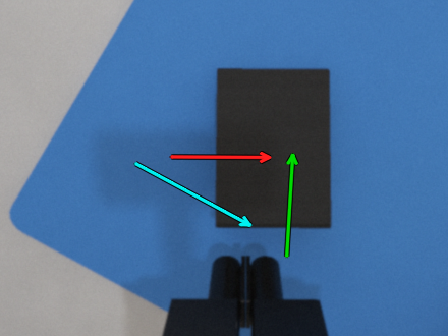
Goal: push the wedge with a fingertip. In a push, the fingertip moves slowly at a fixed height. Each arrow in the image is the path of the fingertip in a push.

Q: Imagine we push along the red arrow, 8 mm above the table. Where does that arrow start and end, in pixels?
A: From (171, 156) to (269, 157)

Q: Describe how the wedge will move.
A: It slides along with almost no turn.
